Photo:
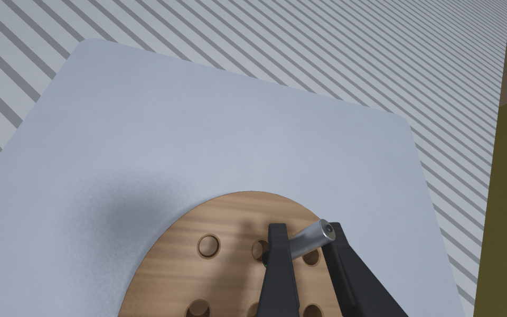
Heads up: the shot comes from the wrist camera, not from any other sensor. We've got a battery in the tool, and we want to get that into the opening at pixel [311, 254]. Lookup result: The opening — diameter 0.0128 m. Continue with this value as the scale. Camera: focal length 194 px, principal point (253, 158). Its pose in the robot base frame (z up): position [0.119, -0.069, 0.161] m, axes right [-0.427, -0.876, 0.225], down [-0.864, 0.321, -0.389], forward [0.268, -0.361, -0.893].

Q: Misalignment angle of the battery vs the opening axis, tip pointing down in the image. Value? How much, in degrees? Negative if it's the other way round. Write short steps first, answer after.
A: Tip at (268, 260)
30 mm back along its center line: (306, 240)
If it were straight, that would be at (288, 266)
The difference has a component of 28.5 px up in the image
At about 2.32 px/mm, that's 28.5 / 2.32 = 12.3 mm
Its rear end leans asin(12.3 / 30) = 24° that way, so its tip points down in the image
=> 24

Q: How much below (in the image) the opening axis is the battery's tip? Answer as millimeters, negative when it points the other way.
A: 7.4

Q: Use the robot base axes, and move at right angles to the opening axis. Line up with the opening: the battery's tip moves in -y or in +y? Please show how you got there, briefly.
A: Move down in the image ≈ -7.4 mm, along [-0.82, 0.57, 0.00]
Move away from the camera ≈ 34.0 mm, along [-0.57, -0.82, 0.00]
y: -7.4 × 0.57 + 34.0 × -0.82 = -32.1 mm
=> -y

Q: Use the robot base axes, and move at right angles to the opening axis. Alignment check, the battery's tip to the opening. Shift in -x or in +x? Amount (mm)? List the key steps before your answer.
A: Move down in the image ≈ -7.4 mm, along [-0.82, 0.57, 0.00]
Move away from the camera ≈ 34.0 mm, along [-0.57, -0.82, 0.00]
x: -7.4 × -0.82 + 34.0 × -0.57 = -13.3 mm
=> -x, 13.3 mm

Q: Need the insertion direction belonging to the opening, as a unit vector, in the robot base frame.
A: [0.00, 0.00, -1.00]

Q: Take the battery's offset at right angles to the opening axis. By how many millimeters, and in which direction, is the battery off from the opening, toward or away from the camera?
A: 34.0 mm toward the camera

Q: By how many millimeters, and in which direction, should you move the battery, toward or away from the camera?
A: 34.0 mm away from the camera

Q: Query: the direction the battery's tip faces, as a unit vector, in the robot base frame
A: [-0.14, 0.52, -0.84]
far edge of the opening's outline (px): (319, 256)
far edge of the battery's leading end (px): (275, 263)
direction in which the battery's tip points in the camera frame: [-0.59, 0.61, 0.53]
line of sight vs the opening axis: 28°
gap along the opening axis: 13.3 mm
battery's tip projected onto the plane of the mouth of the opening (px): (262, 259)
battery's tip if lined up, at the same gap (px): (321, 255)
